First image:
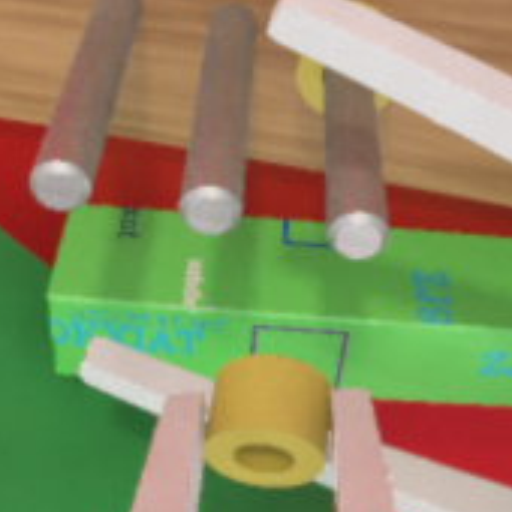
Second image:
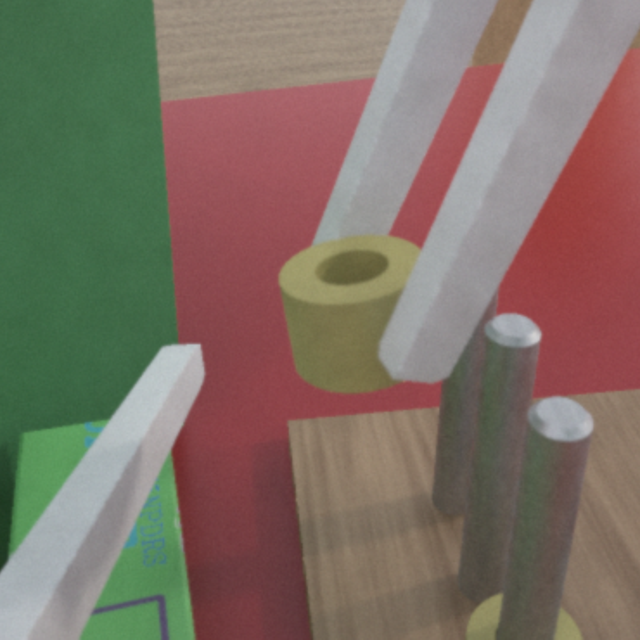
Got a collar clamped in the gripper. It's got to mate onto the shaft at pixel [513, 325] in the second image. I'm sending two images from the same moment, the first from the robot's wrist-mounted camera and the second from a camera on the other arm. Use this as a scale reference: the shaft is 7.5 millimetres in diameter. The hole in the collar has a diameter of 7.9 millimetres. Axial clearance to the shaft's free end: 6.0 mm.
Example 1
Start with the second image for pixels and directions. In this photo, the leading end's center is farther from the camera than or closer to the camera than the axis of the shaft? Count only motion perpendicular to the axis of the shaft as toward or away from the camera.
closer

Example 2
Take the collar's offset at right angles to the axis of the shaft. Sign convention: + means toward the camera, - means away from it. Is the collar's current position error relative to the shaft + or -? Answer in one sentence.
The error is +.

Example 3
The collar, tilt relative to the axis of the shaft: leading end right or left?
right

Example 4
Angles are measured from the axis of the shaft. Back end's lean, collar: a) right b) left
b

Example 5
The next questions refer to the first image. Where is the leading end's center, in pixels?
[273, 386]

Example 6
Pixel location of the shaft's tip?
[209, 216]

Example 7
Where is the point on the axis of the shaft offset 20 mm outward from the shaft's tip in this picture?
[194, 341]

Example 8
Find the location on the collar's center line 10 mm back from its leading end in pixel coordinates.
[264, 453]

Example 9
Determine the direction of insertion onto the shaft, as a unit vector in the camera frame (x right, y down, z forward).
[0.04, -0.68, 0.73]

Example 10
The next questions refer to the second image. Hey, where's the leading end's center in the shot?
[365, 353]

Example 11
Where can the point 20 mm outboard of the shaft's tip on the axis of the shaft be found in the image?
[531, 185]

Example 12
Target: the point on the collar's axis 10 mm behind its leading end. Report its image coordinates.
[353, 273]

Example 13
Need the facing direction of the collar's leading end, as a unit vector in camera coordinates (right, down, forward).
[0.10, 0.91, 0.41]

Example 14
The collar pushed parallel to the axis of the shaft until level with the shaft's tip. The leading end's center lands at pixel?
[363, 396]

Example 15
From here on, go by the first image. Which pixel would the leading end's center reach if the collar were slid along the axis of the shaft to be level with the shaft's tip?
[275, 352]

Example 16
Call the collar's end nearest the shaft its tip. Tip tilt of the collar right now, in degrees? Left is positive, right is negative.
-4°

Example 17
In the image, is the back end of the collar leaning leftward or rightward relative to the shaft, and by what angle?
Leftward, 4°

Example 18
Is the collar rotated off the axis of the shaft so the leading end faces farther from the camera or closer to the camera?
closer

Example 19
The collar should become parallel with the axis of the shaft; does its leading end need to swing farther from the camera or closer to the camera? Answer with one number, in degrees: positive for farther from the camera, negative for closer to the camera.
8
